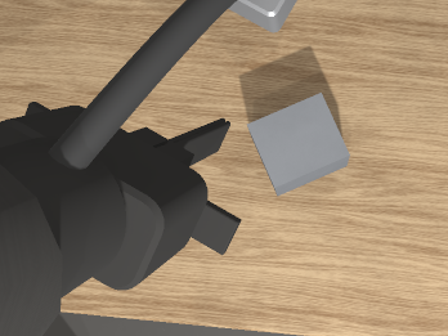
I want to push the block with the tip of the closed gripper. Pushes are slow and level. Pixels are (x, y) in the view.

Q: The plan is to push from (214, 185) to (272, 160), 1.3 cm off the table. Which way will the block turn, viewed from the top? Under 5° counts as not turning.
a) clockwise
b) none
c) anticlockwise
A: b
